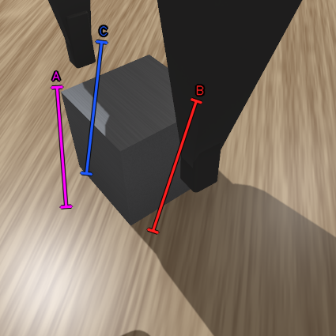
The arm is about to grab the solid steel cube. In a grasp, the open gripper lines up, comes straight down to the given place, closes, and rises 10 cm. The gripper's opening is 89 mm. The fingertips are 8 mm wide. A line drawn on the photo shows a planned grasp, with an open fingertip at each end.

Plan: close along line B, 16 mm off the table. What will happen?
It slips out as the fingers close.
